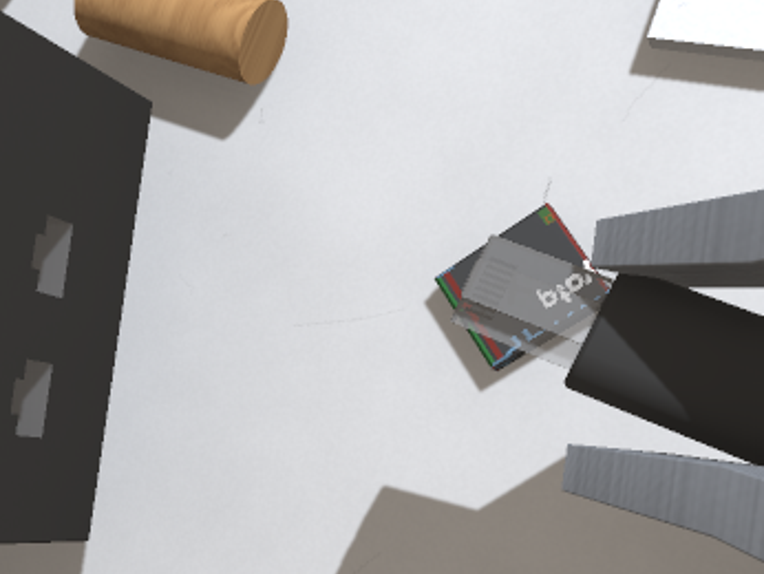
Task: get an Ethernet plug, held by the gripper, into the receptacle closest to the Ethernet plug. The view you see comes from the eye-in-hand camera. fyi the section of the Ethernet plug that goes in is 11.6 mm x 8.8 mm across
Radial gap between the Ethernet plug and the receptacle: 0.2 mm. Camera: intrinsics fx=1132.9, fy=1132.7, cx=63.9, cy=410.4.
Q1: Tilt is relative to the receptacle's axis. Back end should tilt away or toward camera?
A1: toward
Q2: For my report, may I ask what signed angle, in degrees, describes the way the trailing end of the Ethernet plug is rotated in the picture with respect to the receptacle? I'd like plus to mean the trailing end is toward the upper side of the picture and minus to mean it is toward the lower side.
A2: -19°
